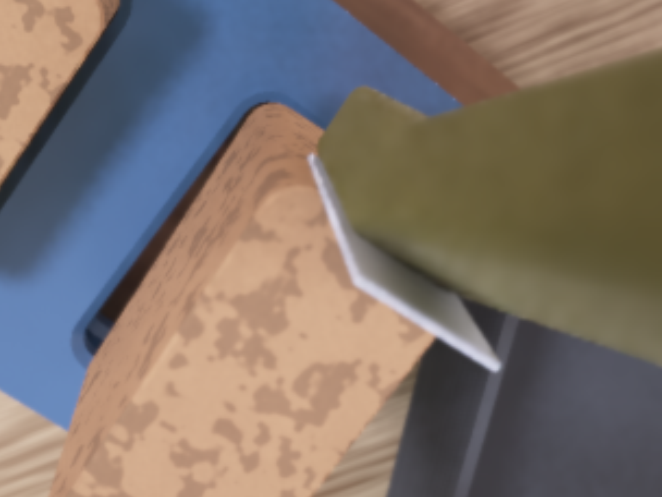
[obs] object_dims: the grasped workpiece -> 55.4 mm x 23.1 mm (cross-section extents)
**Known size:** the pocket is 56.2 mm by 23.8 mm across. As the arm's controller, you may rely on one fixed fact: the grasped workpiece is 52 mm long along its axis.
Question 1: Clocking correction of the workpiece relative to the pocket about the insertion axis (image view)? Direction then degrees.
CW 4 deg
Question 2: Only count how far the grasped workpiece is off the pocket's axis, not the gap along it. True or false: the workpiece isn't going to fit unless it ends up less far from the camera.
False
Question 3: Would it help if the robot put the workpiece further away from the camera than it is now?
Yes
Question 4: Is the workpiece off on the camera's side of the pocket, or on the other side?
the camera's side
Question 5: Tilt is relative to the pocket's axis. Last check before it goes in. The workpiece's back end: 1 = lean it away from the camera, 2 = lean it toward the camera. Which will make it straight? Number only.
1
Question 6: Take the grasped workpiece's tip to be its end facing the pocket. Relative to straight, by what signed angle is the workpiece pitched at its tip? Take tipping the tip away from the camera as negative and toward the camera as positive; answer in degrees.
-2°
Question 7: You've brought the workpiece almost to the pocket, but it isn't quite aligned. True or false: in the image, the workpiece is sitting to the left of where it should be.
False
